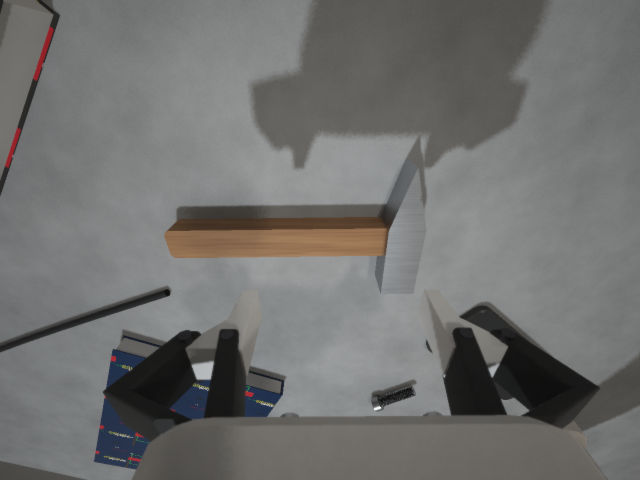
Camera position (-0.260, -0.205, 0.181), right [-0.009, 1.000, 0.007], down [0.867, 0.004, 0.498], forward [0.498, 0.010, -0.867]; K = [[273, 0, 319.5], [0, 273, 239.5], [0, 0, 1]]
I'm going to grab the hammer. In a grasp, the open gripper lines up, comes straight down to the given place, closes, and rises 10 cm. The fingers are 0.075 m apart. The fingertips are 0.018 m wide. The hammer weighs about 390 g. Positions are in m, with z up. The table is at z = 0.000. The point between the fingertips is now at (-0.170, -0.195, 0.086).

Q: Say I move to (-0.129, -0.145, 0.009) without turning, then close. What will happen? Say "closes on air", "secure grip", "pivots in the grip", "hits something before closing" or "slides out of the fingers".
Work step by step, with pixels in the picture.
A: Open fingertips: (345, 274) and (440, 274)
Their height above the table: 0.009 m
Way in: clear.
The fingers overlap it by 0.016 m from their tips.
Width at the pads: 0.024 m
Once gripped, the pads press on it head-on.
Weight: about 390 g
Center of mass: (388, 241), 0.034 m horizontally from the middle of where it's gripped
The pads can hold that.
Answer: secure grip

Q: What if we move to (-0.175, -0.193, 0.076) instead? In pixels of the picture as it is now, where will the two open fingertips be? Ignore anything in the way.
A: (265, 284) and (418, 283)

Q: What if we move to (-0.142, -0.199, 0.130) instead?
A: (233, 442) and (431, 440)

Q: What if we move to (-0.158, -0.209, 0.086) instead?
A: (232, 323) and (386, 322)

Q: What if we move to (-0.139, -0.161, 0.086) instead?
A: (330, 349) and (472, 348)
